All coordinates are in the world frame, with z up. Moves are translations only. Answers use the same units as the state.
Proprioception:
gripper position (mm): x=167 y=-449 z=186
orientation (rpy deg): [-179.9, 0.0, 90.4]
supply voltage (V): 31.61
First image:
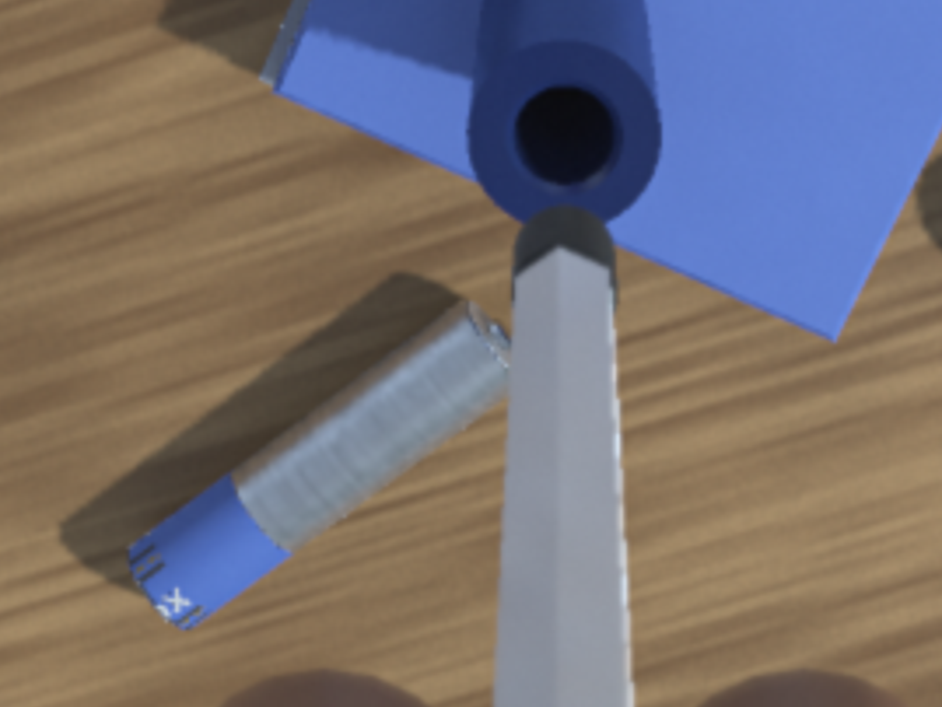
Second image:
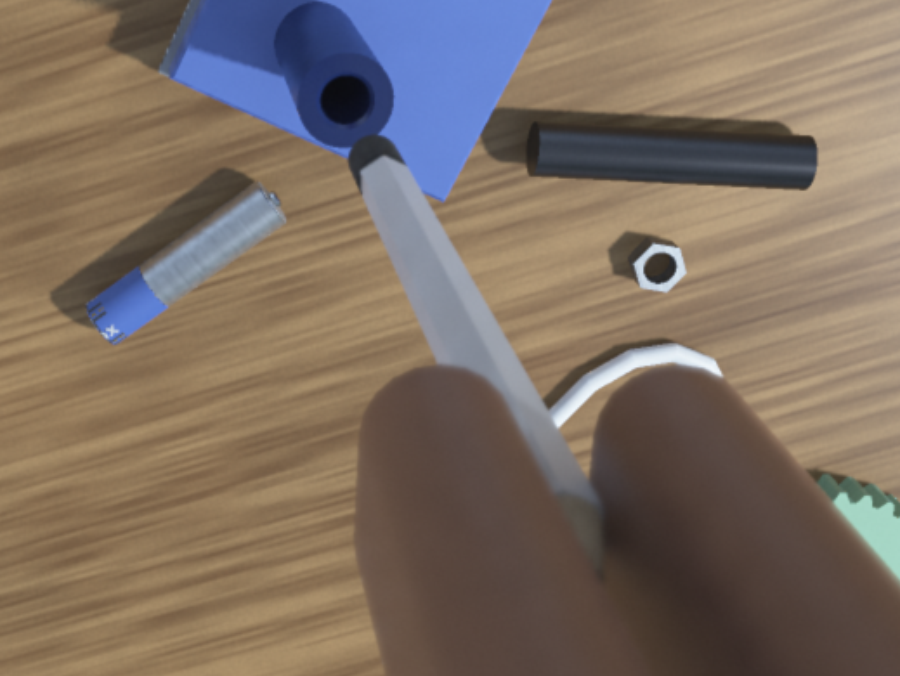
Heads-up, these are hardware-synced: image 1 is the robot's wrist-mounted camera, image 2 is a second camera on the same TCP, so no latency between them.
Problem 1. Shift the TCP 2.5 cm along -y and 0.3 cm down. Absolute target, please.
x=167 y=-474 z=183
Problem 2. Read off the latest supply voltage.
31.61 V
